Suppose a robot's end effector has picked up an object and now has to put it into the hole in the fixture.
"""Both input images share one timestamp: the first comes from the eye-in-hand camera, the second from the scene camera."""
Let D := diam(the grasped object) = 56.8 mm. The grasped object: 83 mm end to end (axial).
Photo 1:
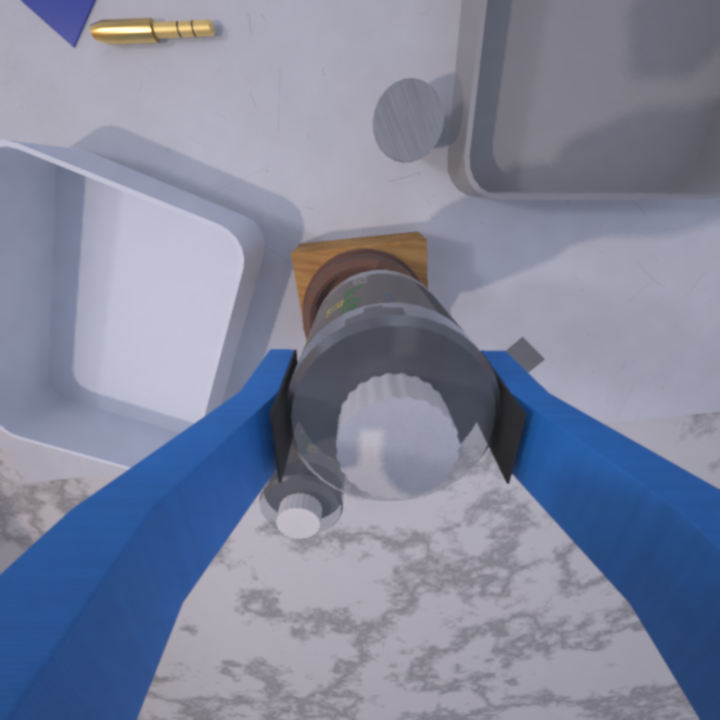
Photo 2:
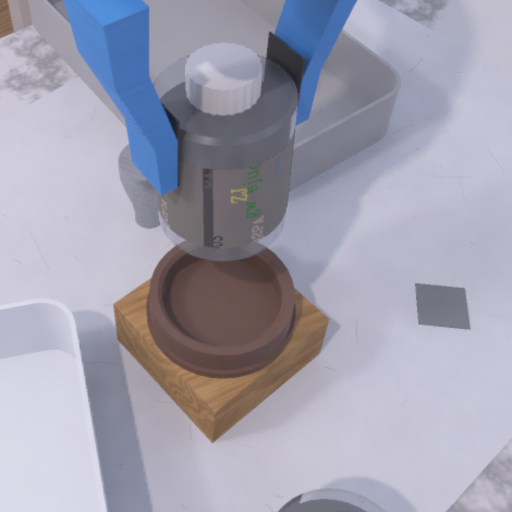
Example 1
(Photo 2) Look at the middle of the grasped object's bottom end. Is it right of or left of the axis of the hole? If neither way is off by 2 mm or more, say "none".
left
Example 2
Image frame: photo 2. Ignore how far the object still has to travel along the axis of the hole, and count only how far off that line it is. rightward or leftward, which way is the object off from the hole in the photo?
leftward
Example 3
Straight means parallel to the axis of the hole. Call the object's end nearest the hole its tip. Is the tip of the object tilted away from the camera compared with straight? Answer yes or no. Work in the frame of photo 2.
no
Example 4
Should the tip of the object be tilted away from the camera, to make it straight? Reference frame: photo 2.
Yes
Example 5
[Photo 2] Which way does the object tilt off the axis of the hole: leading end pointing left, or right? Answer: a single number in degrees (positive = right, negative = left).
2
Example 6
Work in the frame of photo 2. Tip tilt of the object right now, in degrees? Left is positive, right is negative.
-2°
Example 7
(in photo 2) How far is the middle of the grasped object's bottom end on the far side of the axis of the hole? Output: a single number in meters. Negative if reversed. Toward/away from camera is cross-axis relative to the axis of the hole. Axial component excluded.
0.0115
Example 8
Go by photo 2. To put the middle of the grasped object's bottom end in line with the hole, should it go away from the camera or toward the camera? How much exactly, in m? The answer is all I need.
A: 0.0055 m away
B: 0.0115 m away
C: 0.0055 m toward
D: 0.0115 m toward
D
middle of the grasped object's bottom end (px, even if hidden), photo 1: (379,335)
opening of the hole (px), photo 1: (365,322)
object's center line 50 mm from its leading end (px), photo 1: (387,386)
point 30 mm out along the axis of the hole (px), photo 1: (366,343)
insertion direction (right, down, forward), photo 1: [0.00, -0.44, 0.90]
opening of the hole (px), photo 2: (221,290)
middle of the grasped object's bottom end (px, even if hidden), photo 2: (222,214)
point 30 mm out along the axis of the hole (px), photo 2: (224,254)
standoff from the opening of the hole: 0.0441 m
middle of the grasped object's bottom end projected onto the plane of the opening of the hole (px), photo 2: (218,270)
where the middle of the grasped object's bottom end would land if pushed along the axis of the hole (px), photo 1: (375,304)
